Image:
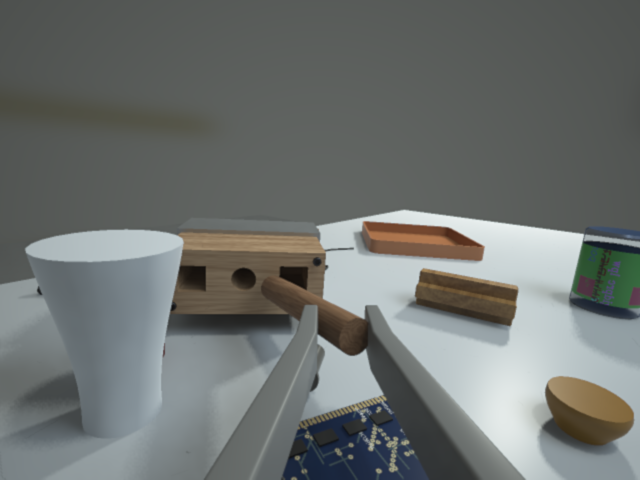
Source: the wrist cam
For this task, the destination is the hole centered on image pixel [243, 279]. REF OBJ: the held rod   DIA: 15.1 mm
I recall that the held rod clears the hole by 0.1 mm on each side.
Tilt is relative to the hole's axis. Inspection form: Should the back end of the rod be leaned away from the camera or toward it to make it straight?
The back end should be leaned 10° away from the camera.
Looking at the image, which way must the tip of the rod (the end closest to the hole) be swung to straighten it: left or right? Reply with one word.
right
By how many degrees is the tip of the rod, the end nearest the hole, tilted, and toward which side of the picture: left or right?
20° to the left
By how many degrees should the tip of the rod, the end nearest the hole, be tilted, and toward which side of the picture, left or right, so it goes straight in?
20° to the right
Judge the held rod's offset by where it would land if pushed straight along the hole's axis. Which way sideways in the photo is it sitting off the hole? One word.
right
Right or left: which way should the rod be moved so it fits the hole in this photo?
left
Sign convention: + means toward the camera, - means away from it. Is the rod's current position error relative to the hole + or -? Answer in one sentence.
The error is -.
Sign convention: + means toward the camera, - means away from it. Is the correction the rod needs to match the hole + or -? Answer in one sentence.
The correction is +.
